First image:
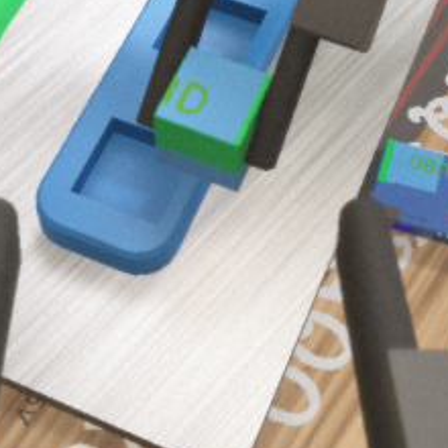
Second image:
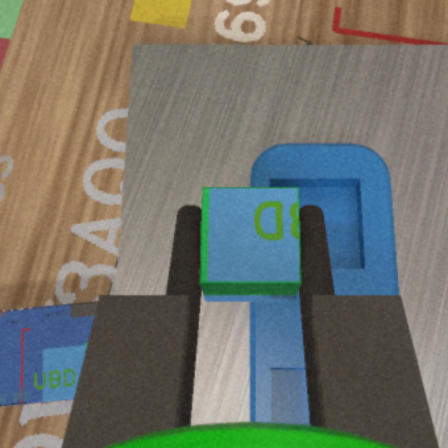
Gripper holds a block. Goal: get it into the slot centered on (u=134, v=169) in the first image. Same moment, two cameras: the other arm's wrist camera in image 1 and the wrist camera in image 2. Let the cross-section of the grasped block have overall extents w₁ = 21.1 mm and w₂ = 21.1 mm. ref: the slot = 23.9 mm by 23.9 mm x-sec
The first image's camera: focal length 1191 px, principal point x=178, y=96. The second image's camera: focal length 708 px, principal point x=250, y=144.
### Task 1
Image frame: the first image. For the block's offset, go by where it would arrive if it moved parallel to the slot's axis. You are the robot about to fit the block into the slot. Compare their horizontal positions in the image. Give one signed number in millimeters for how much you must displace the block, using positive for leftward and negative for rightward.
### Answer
+20.0 mm

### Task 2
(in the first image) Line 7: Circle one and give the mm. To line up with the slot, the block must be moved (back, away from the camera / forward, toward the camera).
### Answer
Forward, toward the camera, 2.2 mm

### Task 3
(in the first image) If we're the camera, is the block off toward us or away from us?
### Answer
away from us
